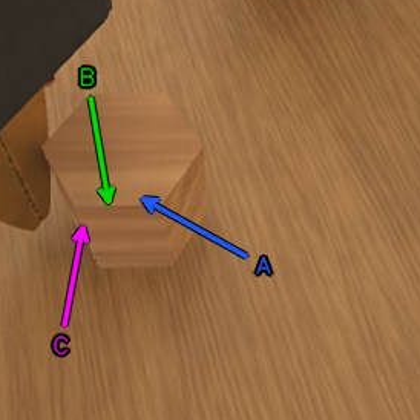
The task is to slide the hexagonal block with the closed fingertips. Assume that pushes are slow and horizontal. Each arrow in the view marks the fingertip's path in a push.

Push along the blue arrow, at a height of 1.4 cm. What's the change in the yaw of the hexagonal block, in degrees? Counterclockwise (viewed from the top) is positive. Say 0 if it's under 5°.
0

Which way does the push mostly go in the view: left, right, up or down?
left

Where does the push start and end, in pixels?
From (245, 255) to (143, 199)
